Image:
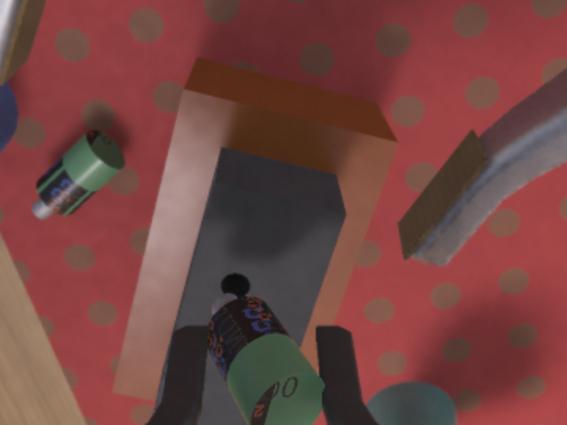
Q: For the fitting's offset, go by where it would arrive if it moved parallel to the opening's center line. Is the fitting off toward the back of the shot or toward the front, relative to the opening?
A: Toward the front

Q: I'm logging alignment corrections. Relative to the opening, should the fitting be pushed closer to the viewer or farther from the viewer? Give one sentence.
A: It should be pushed farther from the viewer.

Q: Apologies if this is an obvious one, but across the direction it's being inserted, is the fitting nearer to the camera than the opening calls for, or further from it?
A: nearer

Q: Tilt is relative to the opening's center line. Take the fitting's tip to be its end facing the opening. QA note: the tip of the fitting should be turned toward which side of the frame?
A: Right

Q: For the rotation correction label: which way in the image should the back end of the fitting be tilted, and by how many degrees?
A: Left, 25°

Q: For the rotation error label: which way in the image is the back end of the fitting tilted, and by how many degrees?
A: Right, 25°

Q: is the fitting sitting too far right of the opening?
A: no

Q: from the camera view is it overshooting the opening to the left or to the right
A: to the left

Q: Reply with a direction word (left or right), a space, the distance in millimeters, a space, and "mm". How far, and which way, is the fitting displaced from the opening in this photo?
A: left 2.2 mm
